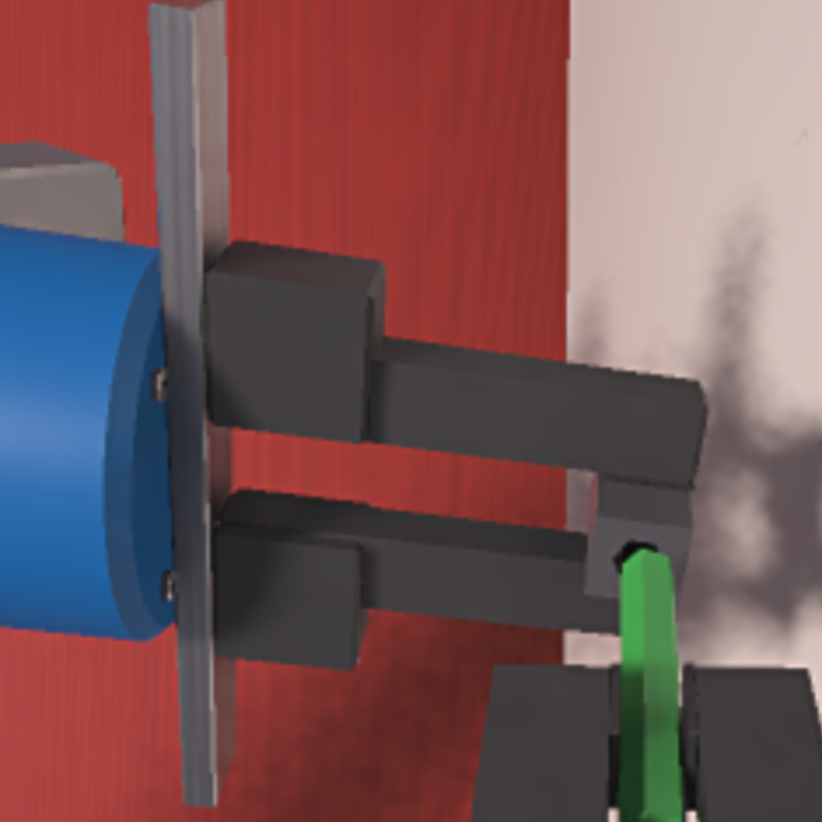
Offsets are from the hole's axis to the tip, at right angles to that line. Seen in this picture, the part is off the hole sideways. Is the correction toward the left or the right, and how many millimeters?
Toward the left, 1 mm

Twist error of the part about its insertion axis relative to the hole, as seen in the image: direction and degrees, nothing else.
clockwise 9°

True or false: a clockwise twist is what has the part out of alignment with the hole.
True

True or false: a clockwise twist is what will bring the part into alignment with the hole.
False

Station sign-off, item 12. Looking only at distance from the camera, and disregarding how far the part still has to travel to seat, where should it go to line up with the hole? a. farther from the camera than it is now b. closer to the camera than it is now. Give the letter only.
a
